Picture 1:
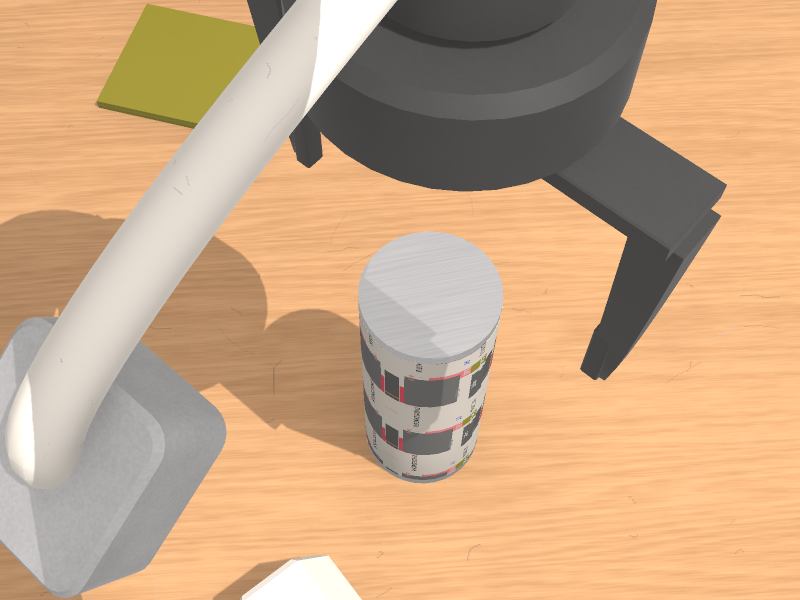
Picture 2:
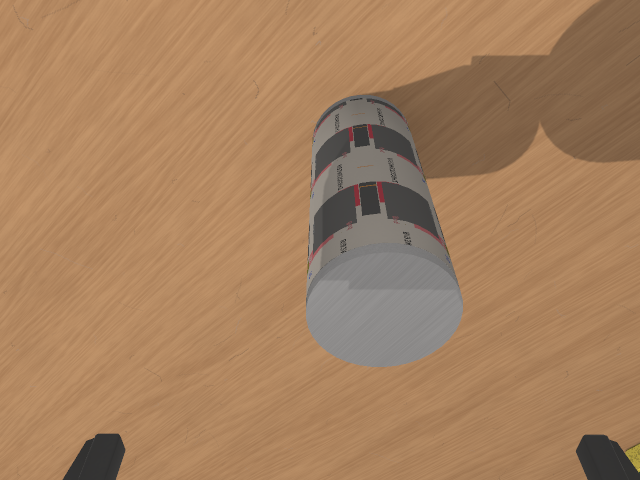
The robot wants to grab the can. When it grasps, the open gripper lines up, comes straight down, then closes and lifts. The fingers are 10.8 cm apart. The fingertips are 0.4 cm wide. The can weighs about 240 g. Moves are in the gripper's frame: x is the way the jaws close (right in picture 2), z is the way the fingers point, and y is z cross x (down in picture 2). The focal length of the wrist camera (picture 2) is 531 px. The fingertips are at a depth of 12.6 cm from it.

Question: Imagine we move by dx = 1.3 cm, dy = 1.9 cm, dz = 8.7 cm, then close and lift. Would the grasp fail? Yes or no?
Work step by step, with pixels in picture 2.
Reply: Open fingertips: (233, 272) and (510, 272)
Their height above the table: 10.4 cm
Way in: clear.
The fingers overlap it by 3.0 cm from their tips.
Width at the pads: 5.2 cm
Once gripped, the pads press on it about 10° from head-on.
Weight: about 240 g
Center of mass: (370, 208), 0.7 cm horizontally from the middle of where it's gripped
The pads can hold that.
Answer: No

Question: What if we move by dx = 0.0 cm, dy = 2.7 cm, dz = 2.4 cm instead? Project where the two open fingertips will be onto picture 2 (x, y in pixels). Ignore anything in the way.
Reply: (167, 422) and (522, 423)

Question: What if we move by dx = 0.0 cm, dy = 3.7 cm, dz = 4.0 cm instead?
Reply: (183, 401) and (501, 401)

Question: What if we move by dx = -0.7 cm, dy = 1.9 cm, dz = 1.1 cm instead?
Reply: (125, 446) and (516, 447)

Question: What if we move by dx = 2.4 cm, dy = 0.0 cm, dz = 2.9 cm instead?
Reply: (238, 349) and (621, 349)
